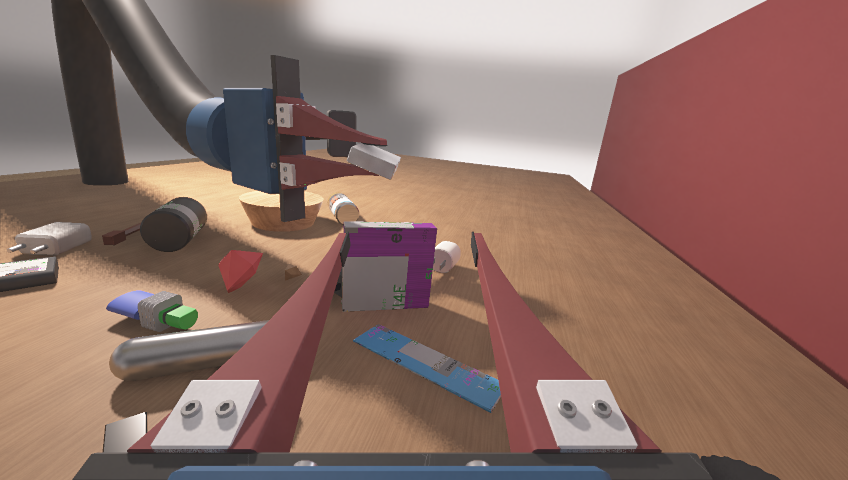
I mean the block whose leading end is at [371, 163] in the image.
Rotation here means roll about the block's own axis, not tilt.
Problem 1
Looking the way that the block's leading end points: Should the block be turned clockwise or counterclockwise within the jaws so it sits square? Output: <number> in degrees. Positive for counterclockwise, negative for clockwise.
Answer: -19.0
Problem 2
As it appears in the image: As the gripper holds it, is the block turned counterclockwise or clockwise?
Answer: clockwise
